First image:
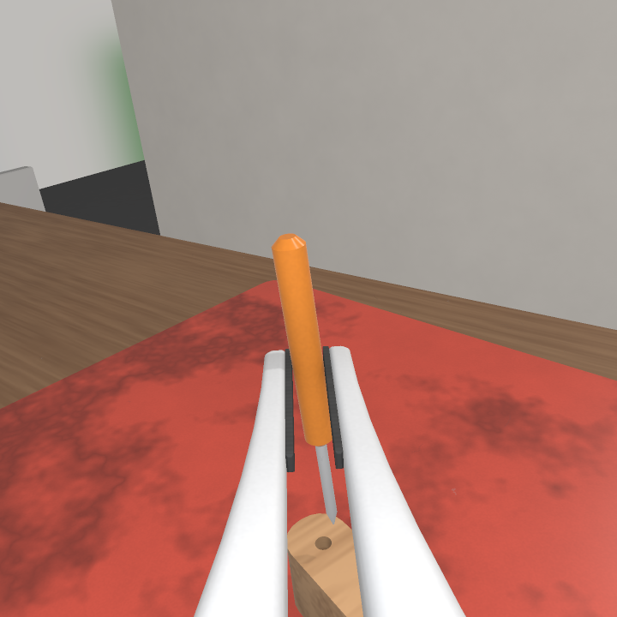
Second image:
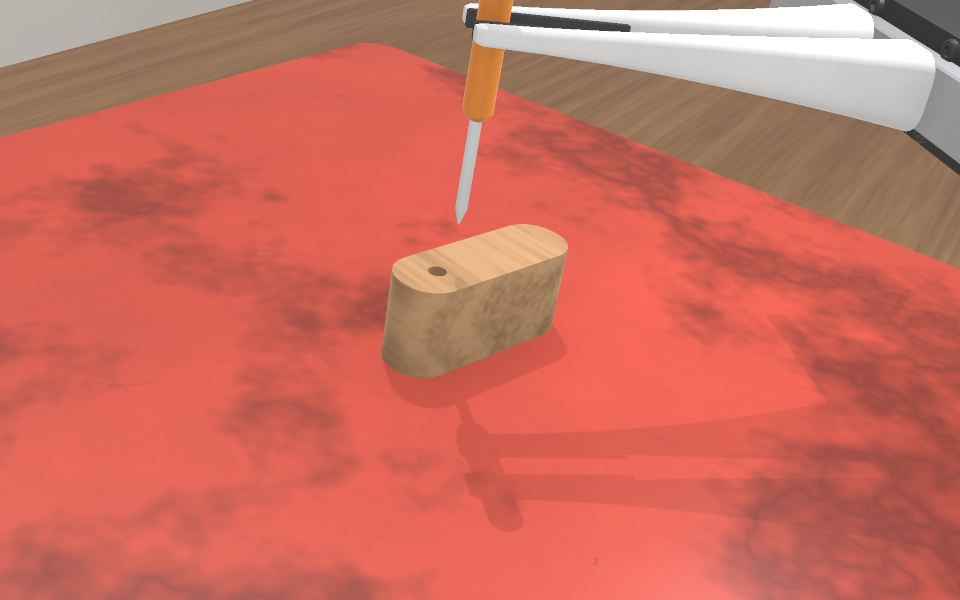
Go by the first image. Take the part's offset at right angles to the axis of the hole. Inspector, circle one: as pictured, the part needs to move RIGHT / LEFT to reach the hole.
Left
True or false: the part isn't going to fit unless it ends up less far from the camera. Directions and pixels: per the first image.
False
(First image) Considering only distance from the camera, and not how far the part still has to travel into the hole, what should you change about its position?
Move it farther from the camera
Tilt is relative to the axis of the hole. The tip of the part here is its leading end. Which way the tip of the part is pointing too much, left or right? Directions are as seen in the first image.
It points too much to the right.
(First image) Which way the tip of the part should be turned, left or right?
It should be turned to the left.
